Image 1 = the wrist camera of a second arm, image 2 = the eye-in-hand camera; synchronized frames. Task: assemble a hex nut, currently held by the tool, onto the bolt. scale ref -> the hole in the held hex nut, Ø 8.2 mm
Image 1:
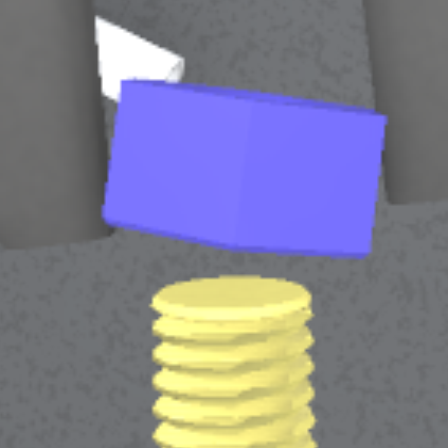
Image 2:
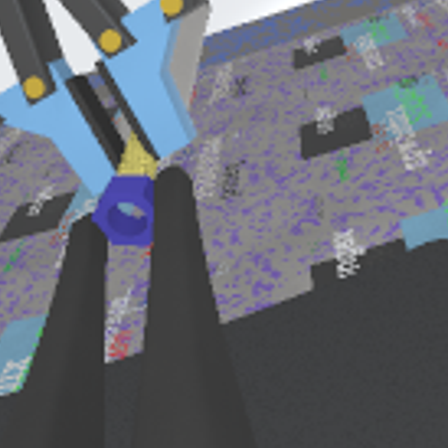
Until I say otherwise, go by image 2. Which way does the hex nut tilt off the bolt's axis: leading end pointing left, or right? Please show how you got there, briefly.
Leading end at (134, 200)
10 mm back along its center line: (123, 229)
If it were straight, that would be at (127, 224)
The difference has a component of 2.7 px left
At about 5.2 px/mm, that's 2.7 / 5.2 = 0.5 mm
Its rear end leans asin(0.5 / 10) = 3° that way, so its leading end points right
So: right
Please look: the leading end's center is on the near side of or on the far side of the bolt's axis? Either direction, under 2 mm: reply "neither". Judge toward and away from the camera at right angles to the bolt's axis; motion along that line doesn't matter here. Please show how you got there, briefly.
Image 2: leading end at (134, 200), bolt at (132, 186)
Image 1: leading end at (237, 232), bolt at (231, 292)
Let g be the gap along the axis, d the offset away from image 2's camera, and s the offset to the right in image 2
s ≈ 1.3 mm
In image 2 it looks 2.5 mm out along the axis: 0.47 g + 0.88 d - 0.01 s = 2.5
In image 1 it looks 2.9 mm out along the axis: 0.98 g + 0.13 d + 0.16 s = 2.9
Solving: g = 2.5 mm, d = 1.5 mm
So: neither
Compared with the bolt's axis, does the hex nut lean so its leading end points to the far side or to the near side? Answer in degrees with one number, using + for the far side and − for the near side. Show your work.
If it were straight, the hex nut would be seen about 29° from end-on
It's seen about 38° from end-on
Its rear end leans 38 - 29 = 9° to the far side, so its leading end points to the near side
So: -9
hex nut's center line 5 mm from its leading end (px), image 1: (250, 131)
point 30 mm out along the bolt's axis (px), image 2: (107, 262)
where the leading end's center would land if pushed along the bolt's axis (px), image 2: (136, 194)
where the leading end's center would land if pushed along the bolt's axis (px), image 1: (237, 283)
